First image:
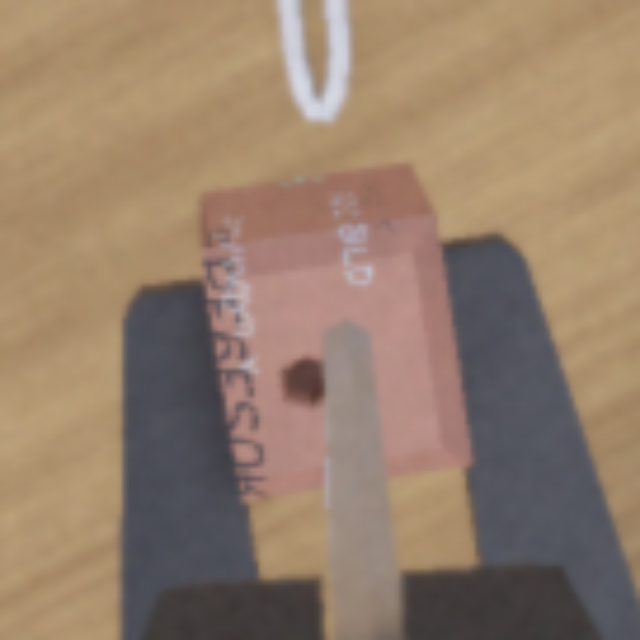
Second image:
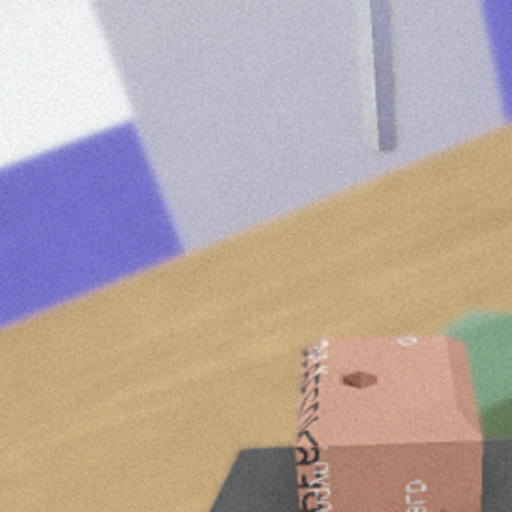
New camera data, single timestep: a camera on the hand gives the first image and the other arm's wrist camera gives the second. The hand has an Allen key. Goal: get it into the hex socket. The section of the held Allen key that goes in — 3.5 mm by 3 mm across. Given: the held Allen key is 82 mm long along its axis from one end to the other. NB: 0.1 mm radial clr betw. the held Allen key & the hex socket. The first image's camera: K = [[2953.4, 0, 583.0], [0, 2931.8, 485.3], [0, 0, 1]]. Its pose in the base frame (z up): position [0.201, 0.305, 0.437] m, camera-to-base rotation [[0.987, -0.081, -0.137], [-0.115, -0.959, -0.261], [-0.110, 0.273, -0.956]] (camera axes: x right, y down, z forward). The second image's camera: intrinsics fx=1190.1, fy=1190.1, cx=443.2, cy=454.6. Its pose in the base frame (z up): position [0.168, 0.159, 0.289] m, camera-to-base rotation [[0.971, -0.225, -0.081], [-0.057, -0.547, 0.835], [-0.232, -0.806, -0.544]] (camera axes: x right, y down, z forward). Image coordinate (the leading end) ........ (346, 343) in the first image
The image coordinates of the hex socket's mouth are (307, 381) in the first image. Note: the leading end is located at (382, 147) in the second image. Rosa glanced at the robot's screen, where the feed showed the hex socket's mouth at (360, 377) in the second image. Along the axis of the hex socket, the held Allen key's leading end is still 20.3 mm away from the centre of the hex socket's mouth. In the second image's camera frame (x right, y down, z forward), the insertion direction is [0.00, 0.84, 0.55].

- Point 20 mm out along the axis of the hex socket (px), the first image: (318, 446)
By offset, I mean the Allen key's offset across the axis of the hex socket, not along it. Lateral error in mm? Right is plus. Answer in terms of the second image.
2.8 mm
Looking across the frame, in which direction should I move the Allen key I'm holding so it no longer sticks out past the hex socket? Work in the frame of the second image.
To the left.
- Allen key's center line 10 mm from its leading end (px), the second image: (375, 35)
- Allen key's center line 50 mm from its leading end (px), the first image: (362, 553)
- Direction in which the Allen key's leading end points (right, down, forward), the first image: [-0.09, -0.25, 0.96]
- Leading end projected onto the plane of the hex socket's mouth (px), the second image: (387, 344)
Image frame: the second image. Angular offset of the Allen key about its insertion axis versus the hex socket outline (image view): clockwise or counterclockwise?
clockwise
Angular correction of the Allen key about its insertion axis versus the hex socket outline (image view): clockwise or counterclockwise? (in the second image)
counterclockwise
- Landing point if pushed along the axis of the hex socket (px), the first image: (332, 287)
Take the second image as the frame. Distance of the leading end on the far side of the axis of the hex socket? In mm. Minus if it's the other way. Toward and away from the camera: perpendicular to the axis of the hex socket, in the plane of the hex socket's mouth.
+6.6
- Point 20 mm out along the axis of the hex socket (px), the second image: (352, 176)
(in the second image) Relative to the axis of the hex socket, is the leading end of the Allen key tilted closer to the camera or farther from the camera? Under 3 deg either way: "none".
none
